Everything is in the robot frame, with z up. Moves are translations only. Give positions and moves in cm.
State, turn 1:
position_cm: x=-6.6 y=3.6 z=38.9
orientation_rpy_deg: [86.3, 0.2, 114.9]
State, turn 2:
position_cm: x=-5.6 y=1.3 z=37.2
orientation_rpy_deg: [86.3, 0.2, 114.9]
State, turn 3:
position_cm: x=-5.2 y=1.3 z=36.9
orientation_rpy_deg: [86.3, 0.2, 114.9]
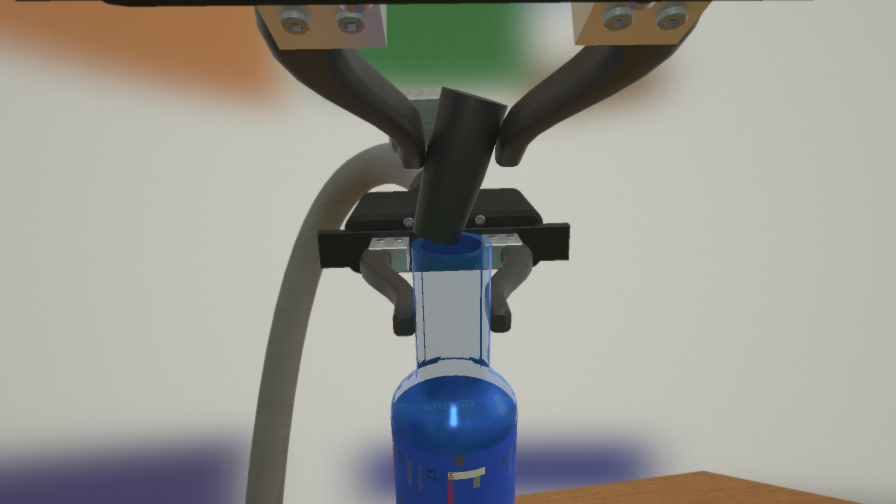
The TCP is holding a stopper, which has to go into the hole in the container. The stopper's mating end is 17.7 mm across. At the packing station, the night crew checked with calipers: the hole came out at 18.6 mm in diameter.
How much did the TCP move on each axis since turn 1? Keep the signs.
x=1.4 y=-2.3 z=-2.0
